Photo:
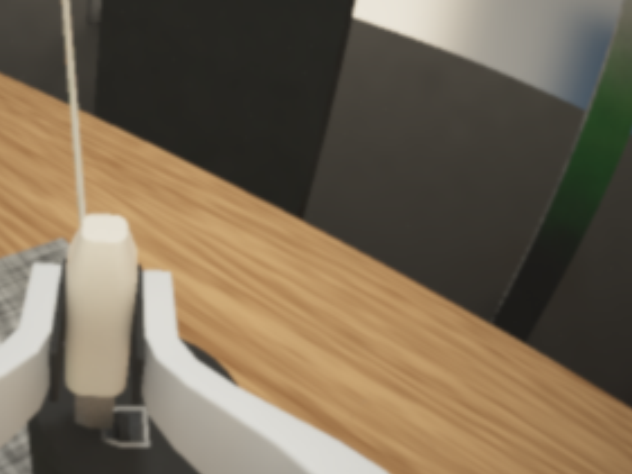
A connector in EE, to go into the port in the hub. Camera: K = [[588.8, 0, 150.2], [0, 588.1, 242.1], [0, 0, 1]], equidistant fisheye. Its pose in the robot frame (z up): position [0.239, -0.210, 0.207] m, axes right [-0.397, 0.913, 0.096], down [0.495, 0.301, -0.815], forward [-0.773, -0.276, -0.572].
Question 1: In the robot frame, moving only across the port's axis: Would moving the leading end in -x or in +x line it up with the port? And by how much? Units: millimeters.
-x, 2.2 mm

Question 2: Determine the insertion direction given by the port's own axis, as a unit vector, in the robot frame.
[-0.01, 0.00, -1.00]

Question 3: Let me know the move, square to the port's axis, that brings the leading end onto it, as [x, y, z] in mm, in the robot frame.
[-2.2, 5.8, 0.0]

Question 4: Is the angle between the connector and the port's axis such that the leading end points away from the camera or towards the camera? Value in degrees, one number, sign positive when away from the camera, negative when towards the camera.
0.5

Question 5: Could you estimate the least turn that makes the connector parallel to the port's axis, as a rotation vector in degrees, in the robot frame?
[0, 0, 0]

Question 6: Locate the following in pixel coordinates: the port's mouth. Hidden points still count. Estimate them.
(124, 426)

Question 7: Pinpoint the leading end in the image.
(94, 412)

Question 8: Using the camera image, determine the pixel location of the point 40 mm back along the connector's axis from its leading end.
(103, 250)

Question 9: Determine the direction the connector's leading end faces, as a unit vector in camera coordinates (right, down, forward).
[-0.10, 0.81, 0.58]

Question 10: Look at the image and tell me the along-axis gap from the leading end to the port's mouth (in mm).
3.3 mm

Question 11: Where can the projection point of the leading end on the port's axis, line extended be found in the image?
(125, 416)

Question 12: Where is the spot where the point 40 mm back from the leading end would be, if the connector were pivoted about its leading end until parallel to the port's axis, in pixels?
(103, 249)

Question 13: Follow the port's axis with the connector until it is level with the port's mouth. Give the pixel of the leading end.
(93, 422)
